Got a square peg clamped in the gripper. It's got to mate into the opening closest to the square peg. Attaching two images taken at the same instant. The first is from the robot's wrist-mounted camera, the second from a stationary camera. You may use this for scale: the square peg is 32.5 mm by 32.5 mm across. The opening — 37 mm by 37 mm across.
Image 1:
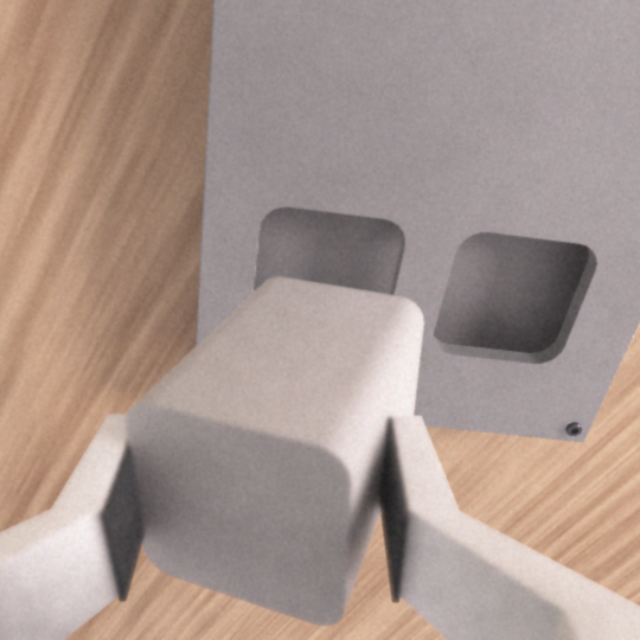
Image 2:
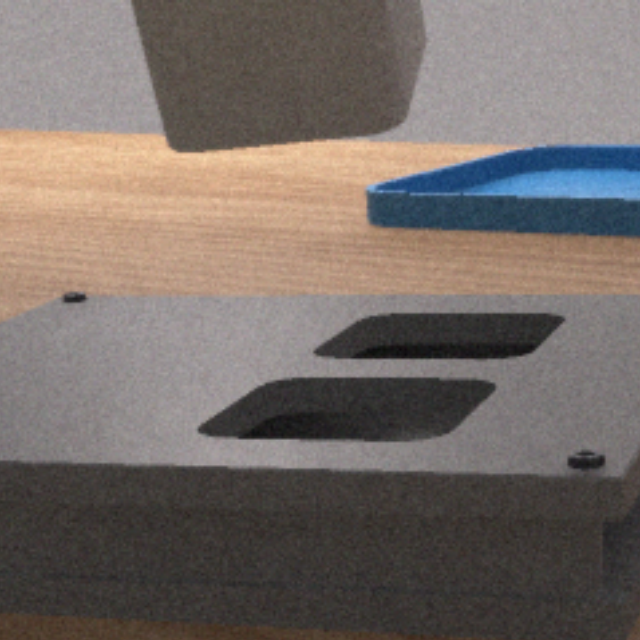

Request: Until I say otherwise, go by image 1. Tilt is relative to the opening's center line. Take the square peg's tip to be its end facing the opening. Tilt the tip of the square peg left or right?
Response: Left
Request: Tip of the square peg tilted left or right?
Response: Right
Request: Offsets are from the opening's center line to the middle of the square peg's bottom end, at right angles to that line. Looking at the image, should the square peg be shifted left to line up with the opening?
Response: Yes
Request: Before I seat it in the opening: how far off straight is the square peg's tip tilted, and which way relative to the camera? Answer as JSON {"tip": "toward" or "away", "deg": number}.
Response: {"tip": "away", "deg": 5}
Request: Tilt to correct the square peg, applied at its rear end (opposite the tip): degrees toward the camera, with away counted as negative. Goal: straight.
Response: -5°
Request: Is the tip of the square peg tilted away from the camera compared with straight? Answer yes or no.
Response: yes
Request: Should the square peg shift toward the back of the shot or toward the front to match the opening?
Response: Toward the back
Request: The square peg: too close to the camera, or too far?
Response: Too close
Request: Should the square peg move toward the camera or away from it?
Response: away
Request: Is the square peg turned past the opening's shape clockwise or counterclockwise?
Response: counterclockwise
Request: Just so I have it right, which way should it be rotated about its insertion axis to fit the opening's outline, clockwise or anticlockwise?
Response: Clockwise
